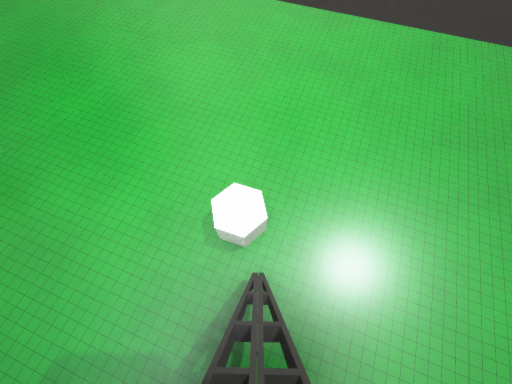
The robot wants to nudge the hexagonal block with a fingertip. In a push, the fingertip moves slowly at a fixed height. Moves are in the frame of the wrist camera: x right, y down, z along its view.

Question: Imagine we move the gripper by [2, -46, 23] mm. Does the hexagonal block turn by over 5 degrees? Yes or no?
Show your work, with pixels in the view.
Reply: The push goes from [258, 275] to [260, 207].
In the view, it goes mostly up.
The center of mass is at [240, 215].
The push's line passes right of the center of mass.
Pushing up, right of the center of mass, turns it counterclockwise.
Answer: Yes

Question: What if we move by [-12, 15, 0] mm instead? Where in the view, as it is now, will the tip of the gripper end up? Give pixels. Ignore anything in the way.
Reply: [241, 297]

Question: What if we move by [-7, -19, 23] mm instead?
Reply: [248, 241]
